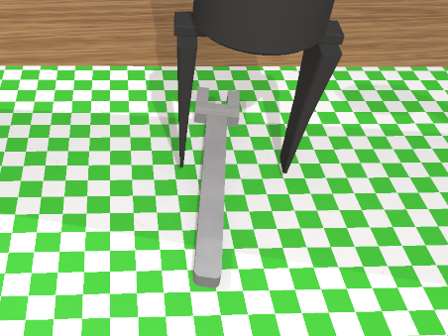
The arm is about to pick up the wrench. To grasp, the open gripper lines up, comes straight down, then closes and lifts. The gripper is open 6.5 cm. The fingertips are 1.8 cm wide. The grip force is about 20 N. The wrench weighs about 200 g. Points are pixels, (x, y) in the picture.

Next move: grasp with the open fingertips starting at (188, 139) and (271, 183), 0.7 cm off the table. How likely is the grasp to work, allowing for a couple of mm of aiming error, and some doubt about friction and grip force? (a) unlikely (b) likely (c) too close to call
c
